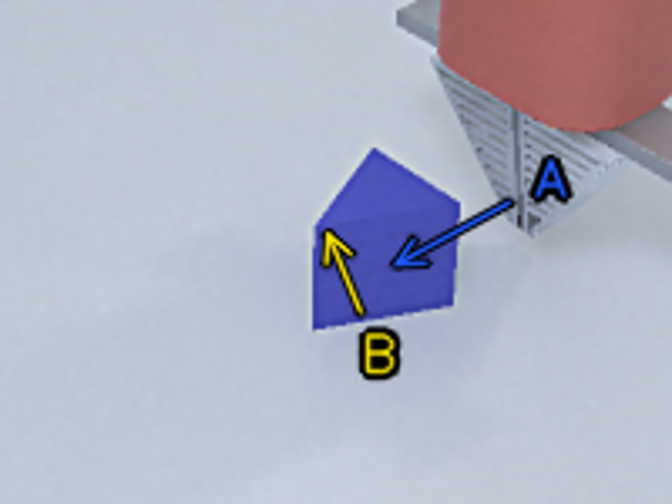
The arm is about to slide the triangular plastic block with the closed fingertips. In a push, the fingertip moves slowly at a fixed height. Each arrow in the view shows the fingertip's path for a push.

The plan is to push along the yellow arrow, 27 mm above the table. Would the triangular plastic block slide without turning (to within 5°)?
No
